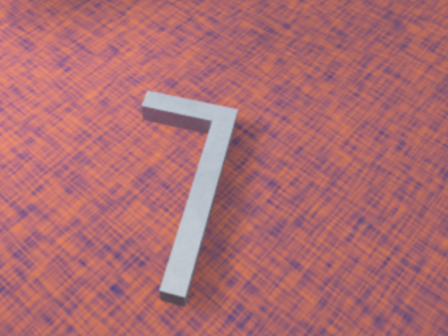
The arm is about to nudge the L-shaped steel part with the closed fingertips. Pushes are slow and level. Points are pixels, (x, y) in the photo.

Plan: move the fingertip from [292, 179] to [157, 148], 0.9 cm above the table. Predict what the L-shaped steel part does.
It slides, and turns counterclockwise by about 30° (seen from above).
